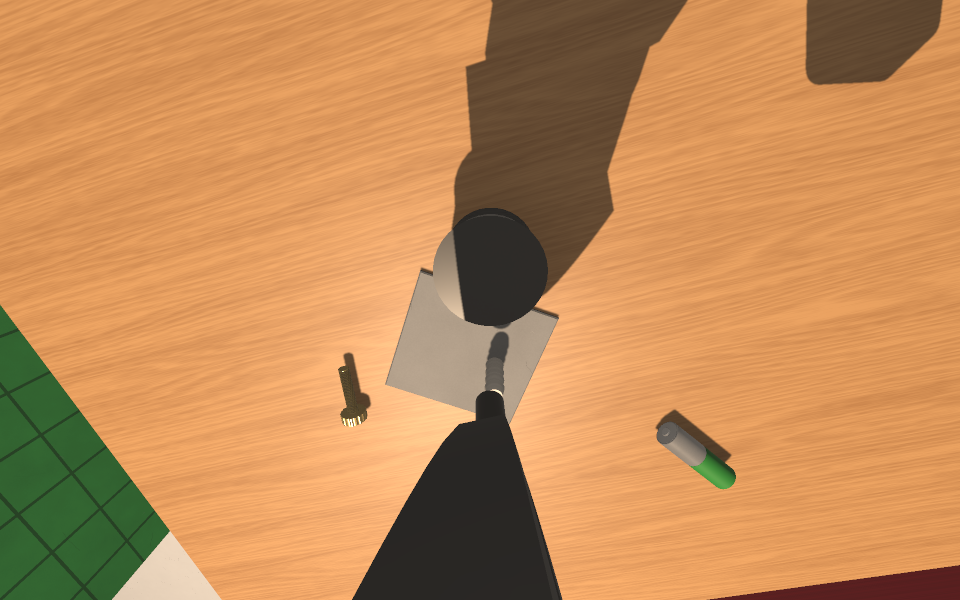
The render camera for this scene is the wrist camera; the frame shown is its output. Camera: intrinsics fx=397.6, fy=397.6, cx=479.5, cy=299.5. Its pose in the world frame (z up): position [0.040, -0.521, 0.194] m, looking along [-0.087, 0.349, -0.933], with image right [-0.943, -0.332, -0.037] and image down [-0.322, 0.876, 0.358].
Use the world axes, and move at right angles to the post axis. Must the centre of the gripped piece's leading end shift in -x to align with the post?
yes
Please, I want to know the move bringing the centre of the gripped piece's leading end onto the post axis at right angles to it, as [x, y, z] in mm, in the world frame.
[-3.7, 3.8, 0.0]
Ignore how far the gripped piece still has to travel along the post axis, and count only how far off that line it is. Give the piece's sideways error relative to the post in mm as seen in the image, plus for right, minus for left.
-2.2 mm
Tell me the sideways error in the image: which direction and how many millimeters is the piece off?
Left, 2.2 mm
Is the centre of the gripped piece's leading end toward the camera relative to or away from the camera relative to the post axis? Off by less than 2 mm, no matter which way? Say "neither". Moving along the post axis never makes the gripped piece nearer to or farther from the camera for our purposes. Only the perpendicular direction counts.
toward
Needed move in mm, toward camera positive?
-4.8 mm
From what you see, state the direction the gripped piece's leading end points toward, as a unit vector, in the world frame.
[0.05, 0.02, -1.00]
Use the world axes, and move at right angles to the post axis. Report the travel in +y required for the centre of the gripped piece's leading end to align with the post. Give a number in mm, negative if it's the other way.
3.8
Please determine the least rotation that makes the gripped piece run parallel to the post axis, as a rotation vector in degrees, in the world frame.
[-1, 3, 0]
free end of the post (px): (494, 396)
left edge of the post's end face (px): (486, 396)
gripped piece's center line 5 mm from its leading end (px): (490, 408)
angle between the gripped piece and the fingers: 3°
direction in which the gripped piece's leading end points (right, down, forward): [-0.01, -0.35, 0.93]
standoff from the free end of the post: 11.4 mm
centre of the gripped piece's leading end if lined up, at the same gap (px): (494, 411)
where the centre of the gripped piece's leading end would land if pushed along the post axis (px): (490, 387)
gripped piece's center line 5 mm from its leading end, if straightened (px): (489, 408)
